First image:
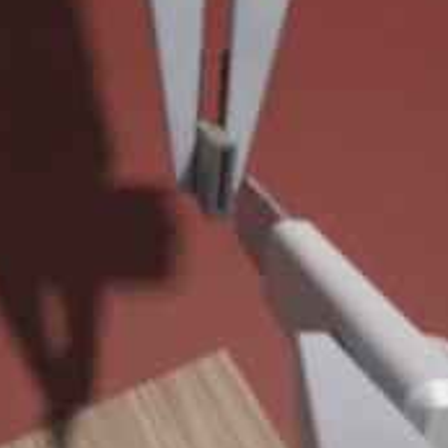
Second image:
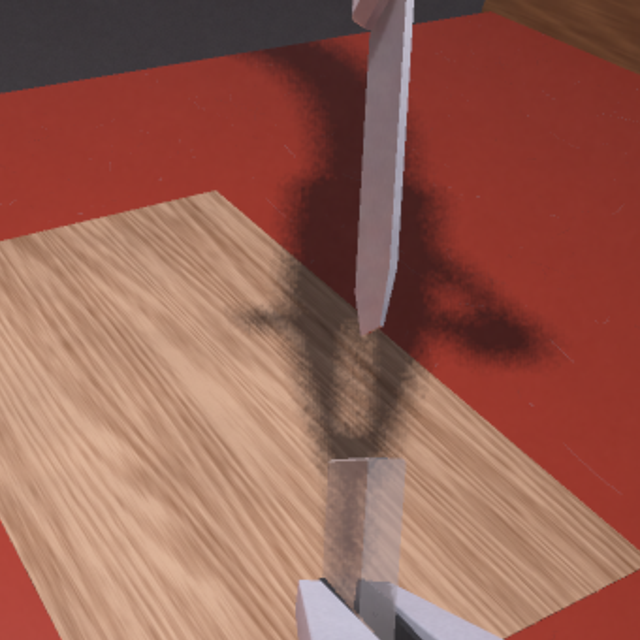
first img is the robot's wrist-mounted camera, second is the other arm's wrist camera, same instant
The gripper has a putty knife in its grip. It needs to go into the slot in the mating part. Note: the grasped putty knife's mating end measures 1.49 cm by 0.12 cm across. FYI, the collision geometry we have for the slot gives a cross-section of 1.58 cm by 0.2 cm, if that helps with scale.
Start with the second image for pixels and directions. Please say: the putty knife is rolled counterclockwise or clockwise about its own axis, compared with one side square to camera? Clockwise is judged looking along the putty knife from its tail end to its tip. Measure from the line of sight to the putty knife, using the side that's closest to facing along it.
counterclockwise

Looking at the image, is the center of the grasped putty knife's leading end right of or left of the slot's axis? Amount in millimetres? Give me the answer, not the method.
0.0 mm

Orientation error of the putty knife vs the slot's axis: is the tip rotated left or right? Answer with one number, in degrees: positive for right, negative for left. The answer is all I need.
0
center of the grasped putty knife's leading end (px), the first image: (237, 201)
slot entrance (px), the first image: (222, 182)
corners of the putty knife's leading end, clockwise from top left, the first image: (237, 183), (240, 183), (236, 218), (234, 218)
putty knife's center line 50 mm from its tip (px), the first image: (286, 264)
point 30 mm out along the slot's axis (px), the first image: (244, 210)
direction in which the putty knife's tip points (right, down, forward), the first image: [-0.01, -0.34, 0.94]
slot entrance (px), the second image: (364, 459)
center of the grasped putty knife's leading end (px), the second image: (371, 331)
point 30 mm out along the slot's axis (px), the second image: (375, 272)
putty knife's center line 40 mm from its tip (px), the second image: (387, 68)
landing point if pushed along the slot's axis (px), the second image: (364, 459)
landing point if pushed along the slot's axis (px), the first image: (222, 182)
